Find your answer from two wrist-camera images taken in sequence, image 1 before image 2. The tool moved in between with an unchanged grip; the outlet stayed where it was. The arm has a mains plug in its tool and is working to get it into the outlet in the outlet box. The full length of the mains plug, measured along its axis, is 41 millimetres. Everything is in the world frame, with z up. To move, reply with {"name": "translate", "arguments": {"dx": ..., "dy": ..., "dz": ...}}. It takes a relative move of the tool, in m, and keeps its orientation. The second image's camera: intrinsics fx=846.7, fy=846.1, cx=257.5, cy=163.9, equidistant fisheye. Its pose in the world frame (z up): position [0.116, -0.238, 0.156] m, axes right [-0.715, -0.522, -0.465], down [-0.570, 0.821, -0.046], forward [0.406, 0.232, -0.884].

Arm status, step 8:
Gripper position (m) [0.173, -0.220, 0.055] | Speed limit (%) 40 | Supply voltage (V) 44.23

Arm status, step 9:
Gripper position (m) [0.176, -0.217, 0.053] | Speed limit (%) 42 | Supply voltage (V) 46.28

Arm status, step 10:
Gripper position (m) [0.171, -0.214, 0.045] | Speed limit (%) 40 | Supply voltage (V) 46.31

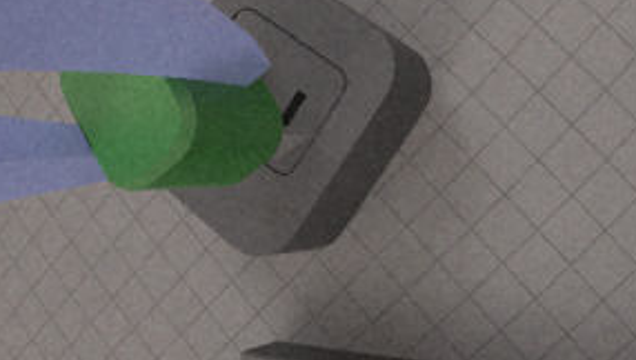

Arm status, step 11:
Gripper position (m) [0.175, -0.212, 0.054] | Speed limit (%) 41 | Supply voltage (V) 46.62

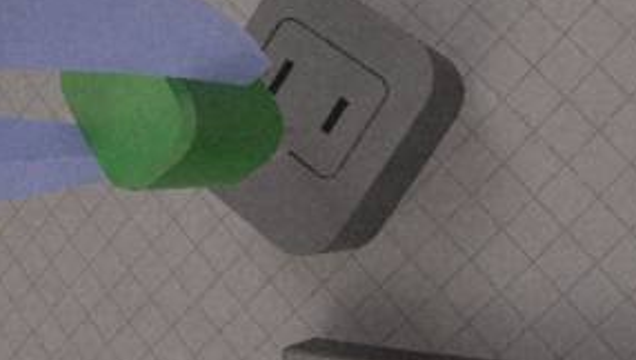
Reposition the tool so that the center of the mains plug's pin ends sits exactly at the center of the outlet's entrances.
{"name": "translate", "arguments": {"dx": 0.001, "dy": -0.004, "dz": -0.009}}
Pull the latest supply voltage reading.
46.62 V
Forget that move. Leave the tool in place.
{"name": "translate", "arguments": {"dx": 0.000, "dy": 0.000, "dz": 0.000}}
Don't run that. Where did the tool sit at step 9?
[0.176, -0.217, 0.053]
